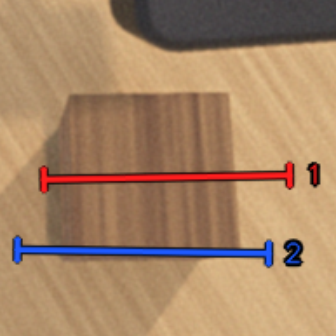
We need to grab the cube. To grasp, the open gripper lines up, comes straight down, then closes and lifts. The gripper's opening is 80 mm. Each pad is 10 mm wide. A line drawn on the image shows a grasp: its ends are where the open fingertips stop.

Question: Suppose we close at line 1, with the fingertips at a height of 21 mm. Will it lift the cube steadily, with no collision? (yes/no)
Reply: yes
